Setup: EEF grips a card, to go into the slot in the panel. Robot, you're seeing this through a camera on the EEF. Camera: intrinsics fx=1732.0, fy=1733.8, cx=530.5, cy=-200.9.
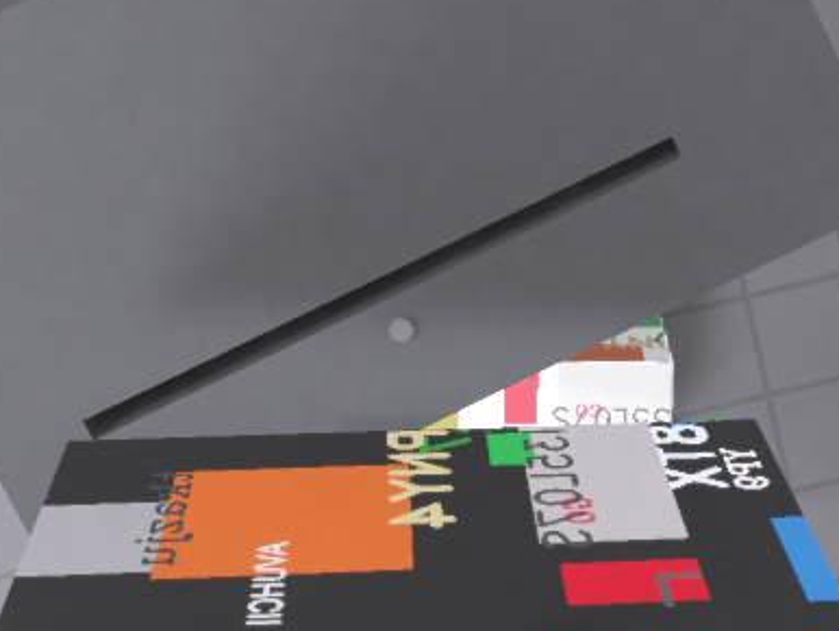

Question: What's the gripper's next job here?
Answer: Swing the card's back end 3° to the left, pivoting on its tip. Twist it 26° anticlockwise, as seen from its back end. Move the card 0.0042 m to the left and 0.0076 m nearer to the camera. Then push it straight in.
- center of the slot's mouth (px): [381, 289]
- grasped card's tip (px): [417, 434]
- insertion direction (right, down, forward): [-0.03, -0.10, 0.99]
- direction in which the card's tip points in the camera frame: [-0.09, -0.08, 0.99]
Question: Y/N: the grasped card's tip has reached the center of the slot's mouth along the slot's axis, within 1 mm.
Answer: no
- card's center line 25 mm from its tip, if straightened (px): [403, 615]
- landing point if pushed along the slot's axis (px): [421, 380]
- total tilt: 4°
